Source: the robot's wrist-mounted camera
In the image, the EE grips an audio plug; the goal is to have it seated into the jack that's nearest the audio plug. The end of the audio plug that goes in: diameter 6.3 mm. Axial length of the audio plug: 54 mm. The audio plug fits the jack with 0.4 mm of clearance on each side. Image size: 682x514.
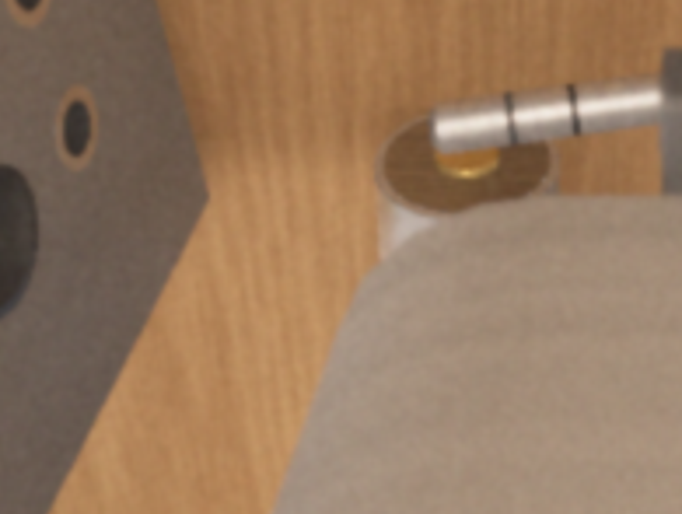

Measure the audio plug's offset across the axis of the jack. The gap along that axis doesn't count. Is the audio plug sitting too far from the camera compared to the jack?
No
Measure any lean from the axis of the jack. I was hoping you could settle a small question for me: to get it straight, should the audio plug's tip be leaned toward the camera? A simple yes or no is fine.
No
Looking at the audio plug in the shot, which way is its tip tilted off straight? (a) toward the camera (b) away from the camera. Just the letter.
a
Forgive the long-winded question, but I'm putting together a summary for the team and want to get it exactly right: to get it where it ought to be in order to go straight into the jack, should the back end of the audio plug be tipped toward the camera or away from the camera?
Toward
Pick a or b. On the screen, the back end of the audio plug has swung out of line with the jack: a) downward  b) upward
b
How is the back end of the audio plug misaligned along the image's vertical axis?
Tilted up
